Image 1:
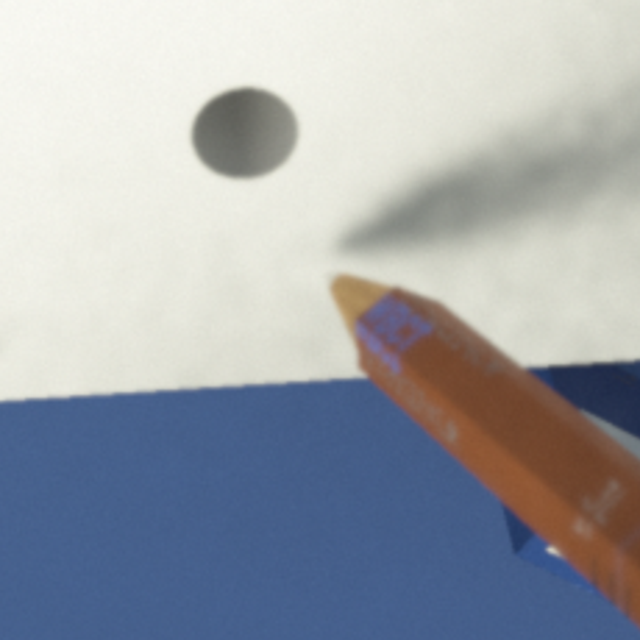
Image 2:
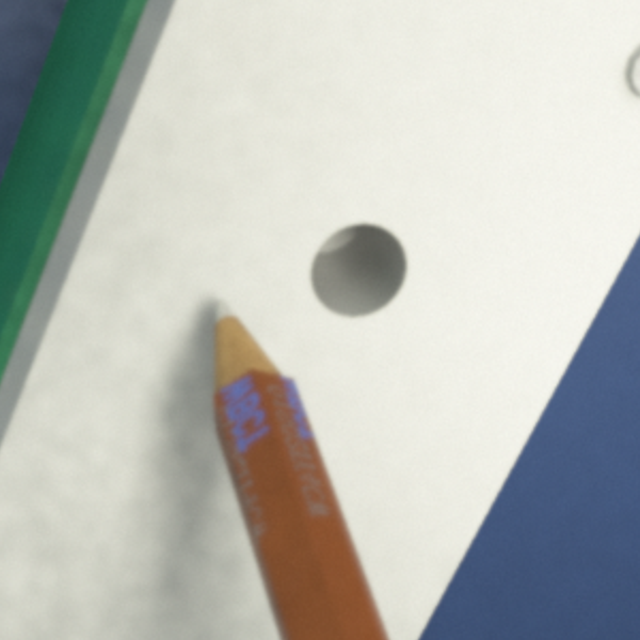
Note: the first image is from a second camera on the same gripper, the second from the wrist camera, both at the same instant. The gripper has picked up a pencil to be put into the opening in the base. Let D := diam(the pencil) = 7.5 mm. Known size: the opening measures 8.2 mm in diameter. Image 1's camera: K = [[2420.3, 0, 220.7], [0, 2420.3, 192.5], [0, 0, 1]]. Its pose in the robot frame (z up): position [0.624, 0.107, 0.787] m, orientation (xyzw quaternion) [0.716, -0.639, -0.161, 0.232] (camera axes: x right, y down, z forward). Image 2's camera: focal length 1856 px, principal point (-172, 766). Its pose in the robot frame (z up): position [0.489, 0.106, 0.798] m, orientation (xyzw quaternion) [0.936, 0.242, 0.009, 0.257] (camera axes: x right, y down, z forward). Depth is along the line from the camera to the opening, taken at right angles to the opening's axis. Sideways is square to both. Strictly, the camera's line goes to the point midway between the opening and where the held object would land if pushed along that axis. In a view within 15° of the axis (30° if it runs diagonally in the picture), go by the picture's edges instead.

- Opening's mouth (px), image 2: (358, 270)
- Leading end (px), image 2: (219, 301)
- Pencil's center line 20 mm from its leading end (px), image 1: (430, 361)
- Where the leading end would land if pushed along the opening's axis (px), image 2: (216, 291)
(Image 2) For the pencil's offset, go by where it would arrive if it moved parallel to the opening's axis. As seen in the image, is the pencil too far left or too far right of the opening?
Too far left
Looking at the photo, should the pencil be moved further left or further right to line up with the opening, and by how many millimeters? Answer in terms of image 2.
Further right, 11.5 mm
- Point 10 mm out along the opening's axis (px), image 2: (375, 301)
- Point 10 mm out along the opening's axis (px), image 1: (255, 206)
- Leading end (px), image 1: (326, 272)
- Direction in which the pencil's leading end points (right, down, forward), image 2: [-0.06, -0.75, 0.66]
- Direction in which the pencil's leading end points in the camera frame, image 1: [-0.32, -0.27, 0.91]
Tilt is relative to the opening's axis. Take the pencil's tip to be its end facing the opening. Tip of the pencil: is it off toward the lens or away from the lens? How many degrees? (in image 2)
Toward the lens, 21.3°
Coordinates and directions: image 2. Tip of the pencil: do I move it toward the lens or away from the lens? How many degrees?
Away from the lens, 21.3°
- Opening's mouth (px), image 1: (245, 133)
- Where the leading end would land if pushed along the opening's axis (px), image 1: (322, 247)
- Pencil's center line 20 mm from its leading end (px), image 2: (268, 448)
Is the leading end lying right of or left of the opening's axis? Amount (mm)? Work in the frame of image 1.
4.4 mm right
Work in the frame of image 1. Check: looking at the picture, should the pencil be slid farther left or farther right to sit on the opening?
Farther left
